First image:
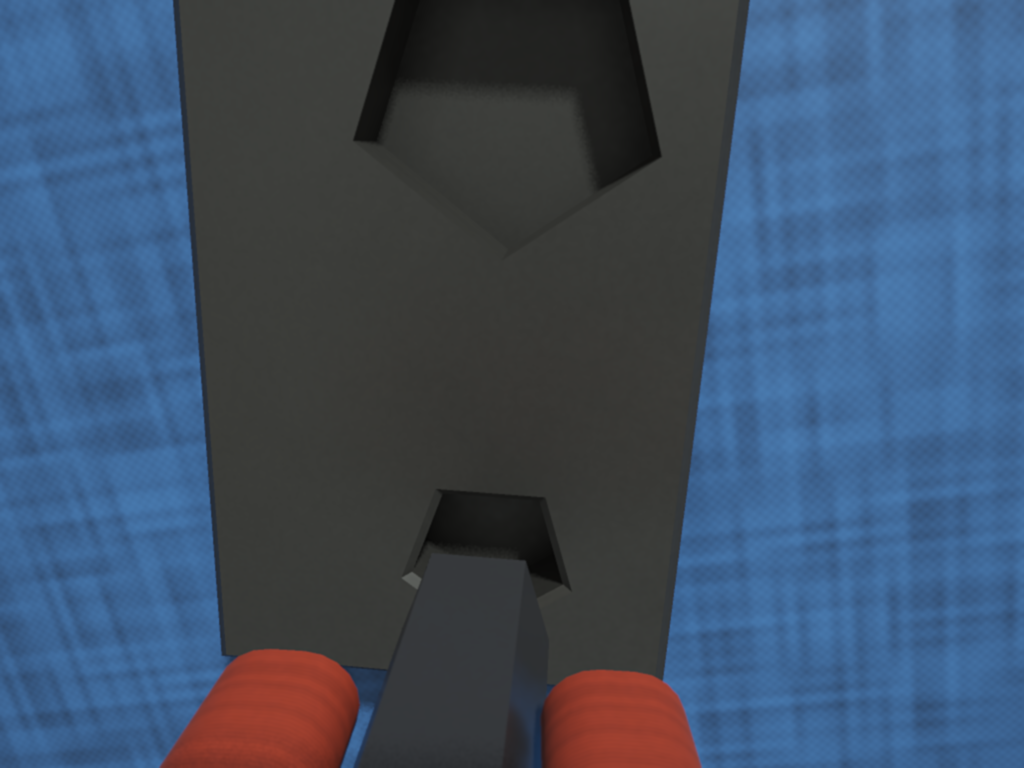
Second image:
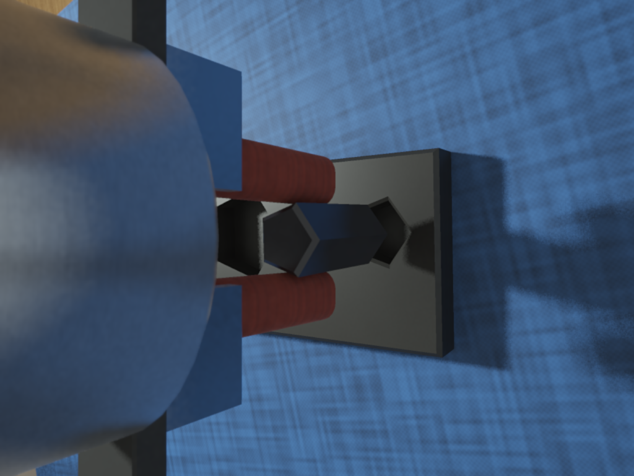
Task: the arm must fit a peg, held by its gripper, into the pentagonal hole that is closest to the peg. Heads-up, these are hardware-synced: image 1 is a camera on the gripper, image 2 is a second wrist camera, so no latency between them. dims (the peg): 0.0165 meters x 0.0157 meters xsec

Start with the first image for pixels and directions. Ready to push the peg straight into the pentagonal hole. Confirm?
Yes. It's lined up and straight, so slide it straight in.
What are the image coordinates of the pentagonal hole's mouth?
(487, 560)
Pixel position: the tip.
(477, 607)
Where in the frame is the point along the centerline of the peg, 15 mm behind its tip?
(458, 699)
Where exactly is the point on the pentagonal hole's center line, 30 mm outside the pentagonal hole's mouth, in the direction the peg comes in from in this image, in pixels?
(451, 734)
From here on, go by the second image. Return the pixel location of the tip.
(361, 234)
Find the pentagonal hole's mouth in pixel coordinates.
(378, 232)
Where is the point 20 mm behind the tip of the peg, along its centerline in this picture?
(323, 237)
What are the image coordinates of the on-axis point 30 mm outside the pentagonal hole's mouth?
(324, 237)
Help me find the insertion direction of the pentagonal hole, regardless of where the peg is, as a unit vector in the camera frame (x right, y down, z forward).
[0.55, -0.05, 0.83]
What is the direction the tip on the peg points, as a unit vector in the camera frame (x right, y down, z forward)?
[0.55, -0.04, 0.83]
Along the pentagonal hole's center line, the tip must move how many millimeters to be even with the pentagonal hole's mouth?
10.5 mm
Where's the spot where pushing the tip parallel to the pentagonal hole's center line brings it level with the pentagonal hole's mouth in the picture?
(377, 232)
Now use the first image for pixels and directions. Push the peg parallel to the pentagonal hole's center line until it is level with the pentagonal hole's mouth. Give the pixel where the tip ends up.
(487, 559)
